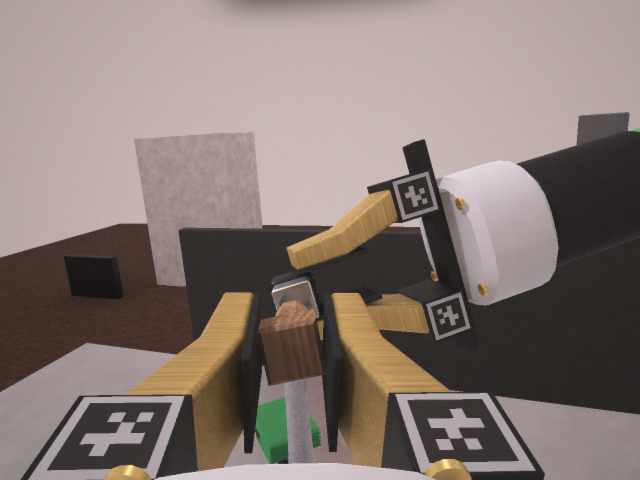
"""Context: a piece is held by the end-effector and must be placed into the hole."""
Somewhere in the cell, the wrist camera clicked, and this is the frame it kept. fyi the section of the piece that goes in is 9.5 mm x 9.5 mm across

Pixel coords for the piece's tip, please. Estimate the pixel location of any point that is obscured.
(292, 316)
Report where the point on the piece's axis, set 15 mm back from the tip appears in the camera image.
(292, 333)
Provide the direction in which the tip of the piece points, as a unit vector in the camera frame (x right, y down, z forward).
[-0.06, -0.13, 0.99]
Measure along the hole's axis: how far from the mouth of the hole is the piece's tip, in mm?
Unclear from nearly end-on: about 13 to 29 mm. A look from the side would settle it.
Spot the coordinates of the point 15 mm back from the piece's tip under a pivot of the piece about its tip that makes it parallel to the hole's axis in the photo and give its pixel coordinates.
(291, 330)
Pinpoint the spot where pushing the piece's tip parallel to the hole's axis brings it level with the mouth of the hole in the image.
(293, 299)
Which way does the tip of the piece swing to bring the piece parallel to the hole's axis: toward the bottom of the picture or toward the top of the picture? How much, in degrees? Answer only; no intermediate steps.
2.6° down
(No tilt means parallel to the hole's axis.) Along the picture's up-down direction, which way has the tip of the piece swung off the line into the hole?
Upward
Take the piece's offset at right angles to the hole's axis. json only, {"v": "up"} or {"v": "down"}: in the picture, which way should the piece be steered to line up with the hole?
{"v": "down"}
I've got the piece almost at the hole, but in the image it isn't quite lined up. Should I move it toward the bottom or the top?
bottom
